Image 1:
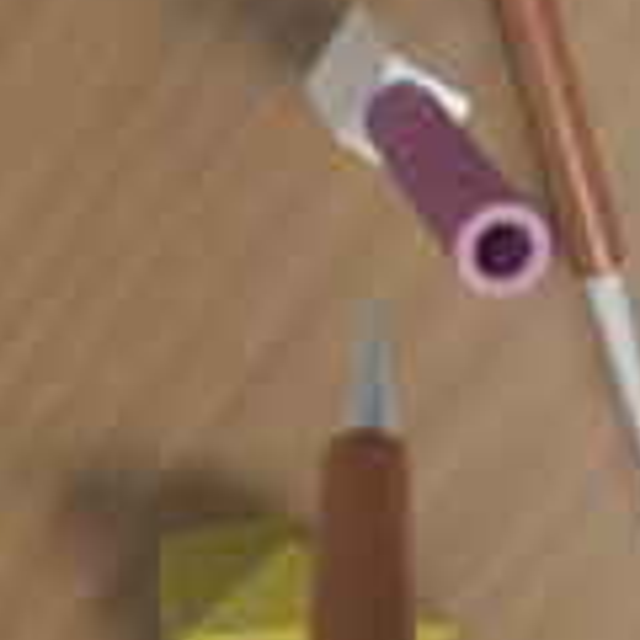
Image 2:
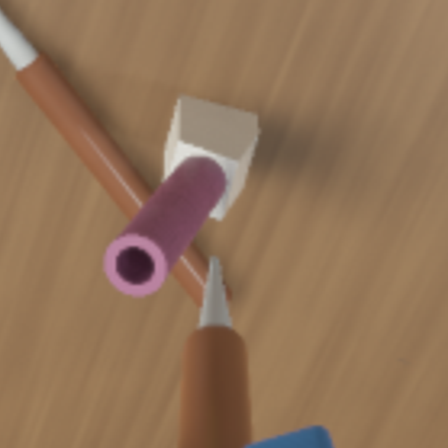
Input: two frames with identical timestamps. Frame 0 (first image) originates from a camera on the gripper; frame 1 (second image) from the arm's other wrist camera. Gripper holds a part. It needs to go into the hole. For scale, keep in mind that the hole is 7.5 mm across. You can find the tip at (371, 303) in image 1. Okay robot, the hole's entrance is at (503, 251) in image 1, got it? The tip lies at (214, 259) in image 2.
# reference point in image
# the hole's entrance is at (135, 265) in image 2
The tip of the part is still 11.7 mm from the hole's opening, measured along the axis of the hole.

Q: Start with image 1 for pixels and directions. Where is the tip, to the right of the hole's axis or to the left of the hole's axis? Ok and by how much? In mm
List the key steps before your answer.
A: Tip at (371, 303), hole at (503, 251)
Gap along the axis ≈ 11.7 mm
Pushed straight in, it lands at (351, 269)
Its miss has a component of 151.9 px left
Scale that way ≈ 8.2 px/mm
Offset = 151.9 / 8.2 = 18.5 mm
So: left, 18.5 mm

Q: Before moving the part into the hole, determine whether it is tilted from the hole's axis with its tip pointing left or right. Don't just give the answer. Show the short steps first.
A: Tip at (371, 303)
50 mm back along its center line: (366, 486)
If it were straight, that would be at (479, 488)
The difference has a component of 111.0 px left
At about 10.23 px/mm, that's 111.0 / 10.23 = 10.9 mm
Its rear end leans asin(10.9 / 50) = 13° that way, so its tip points right
So: right

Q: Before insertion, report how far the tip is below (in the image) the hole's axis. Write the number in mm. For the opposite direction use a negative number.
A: 0.8
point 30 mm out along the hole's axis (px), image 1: (573, 343)
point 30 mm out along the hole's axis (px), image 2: (87, 327)
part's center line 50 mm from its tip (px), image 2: (215, 363)
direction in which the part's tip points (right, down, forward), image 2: [0.00, -0.43, 0.90]
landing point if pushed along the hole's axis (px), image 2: (228, 237)

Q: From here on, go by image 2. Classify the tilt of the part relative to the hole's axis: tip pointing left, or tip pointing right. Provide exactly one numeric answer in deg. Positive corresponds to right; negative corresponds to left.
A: -12

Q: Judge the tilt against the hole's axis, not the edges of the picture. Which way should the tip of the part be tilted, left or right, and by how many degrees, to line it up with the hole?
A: Right, 12 degrees

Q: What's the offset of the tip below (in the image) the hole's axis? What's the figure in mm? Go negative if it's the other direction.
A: -6.6

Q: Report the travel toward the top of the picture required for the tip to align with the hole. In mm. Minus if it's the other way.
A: -6.6

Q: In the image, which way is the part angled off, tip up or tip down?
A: Tip down

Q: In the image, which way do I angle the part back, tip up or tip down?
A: Tip up
